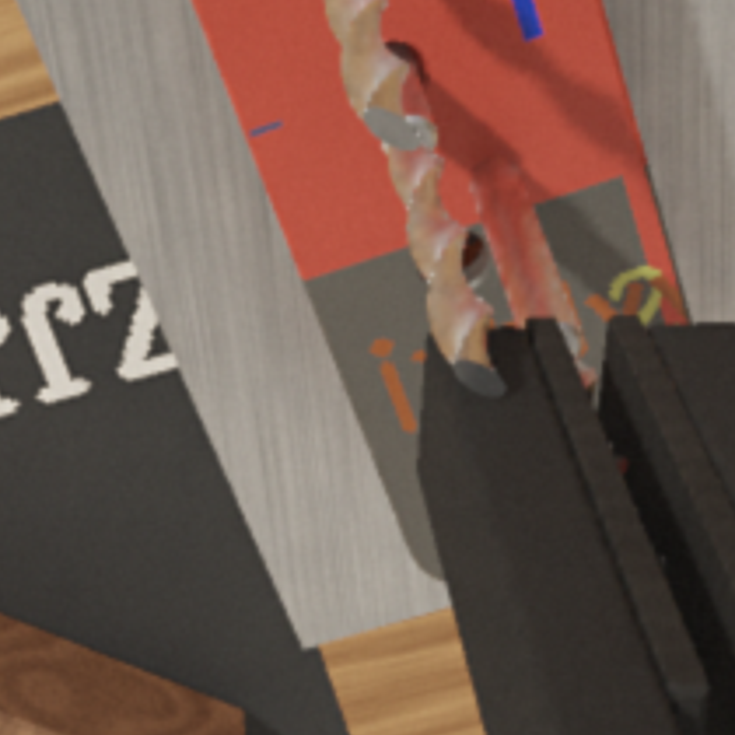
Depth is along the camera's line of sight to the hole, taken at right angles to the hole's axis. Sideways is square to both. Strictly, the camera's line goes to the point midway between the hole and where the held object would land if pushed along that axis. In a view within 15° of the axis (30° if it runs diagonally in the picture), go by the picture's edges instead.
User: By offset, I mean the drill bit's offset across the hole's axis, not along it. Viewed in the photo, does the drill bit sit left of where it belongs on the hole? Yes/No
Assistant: No

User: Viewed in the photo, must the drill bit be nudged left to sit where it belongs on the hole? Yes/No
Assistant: Yes

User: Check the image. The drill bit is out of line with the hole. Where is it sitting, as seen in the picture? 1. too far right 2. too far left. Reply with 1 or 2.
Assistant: 1

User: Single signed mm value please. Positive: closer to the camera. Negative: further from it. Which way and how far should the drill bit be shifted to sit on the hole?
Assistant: -6

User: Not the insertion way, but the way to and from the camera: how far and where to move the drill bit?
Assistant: 6 mm farther from the camera
